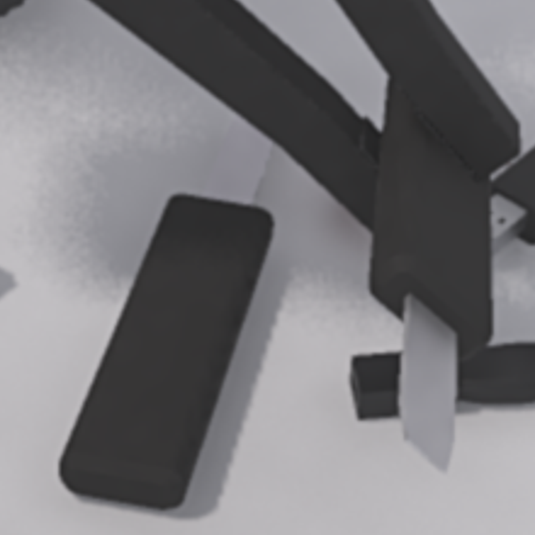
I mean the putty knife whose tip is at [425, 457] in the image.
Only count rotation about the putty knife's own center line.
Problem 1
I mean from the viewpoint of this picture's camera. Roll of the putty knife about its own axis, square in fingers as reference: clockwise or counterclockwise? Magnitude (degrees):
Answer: 6 deg counterclockwise
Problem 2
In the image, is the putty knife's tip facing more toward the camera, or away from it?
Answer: toward
